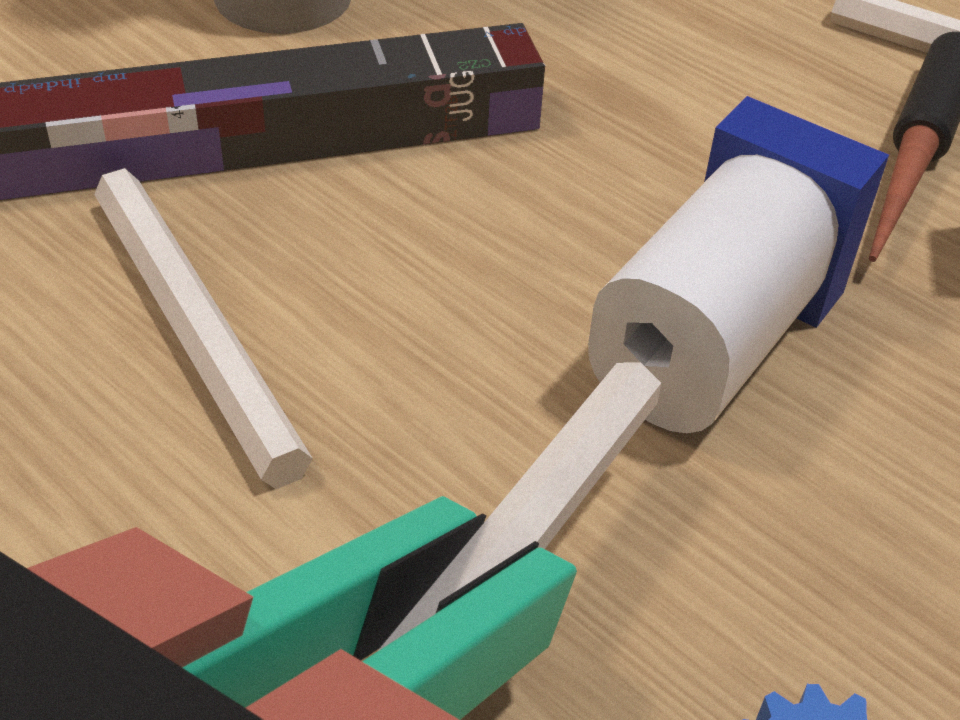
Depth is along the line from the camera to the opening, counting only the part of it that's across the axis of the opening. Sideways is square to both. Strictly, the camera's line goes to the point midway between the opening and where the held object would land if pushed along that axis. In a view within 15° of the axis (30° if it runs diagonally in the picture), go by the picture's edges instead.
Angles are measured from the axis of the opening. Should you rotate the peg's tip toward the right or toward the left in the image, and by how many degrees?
Toward the right, 2°
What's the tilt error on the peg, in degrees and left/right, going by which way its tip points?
2° left
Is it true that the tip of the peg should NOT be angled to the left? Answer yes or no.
yes
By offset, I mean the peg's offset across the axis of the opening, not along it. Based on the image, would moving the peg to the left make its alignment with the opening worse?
No
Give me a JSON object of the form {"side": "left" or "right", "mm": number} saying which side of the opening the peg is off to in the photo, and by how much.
{"side": "right", "mm": 3}
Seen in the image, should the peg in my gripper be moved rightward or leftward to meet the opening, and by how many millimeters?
Leftward, 3 mm
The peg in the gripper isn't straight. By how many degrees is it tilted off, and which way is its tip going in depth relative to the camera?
2°, tip away from the camera
